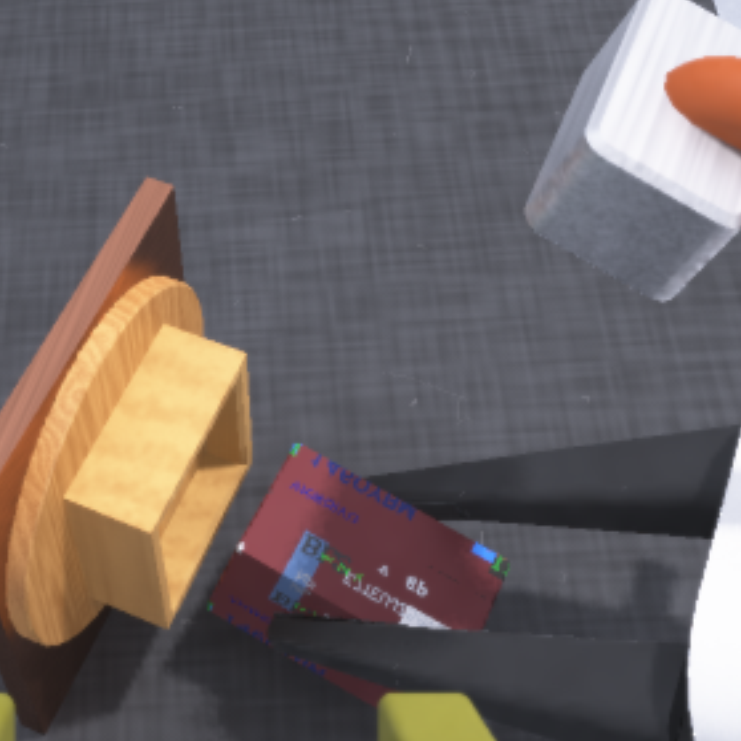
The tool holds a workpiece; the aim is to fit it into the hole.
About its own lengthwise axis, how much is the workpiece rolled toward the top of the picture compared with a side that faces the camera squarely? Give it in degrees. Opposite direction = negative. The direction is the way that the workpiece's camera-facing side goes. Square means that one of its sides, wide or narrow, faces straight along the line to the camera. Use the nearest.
30
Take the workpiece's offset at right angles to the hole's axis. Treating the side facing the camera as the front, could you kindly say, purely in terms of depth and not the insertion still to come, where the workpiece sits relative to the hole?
Behind it
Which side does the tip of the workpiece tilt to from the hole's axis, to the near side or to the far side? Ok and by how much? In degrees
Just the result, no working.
11 degrees to the near side
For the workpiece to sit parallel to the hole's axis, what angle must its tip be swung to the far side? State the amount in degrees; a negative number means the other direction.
11
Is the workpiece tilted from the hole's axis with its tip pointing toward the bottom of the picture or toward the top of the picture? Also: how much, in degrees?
8 degrees up
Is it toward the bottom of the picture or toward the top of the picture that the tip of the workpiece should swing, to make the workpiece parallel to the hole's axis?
Down
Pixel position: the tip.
(250, 525)
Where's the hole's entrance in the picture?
(206, 494)
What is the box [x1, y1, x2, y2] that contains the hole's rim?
[161, 378, 245, 606]
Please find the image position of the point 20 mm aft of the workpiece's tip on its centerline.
(325, 568)
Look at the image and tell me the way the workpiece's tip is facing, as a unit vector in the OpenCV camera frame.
[-0.87, -0.48, 0.13]
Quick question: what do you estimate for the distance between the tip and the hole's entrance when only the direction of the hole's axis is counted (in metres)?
0.006
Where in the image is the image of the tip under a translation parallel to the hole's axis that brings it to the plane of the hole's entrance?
(225, 515)
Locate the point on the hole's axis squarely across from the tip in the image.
(232, 504)
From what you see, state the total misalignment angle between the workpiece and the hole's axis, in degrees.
14
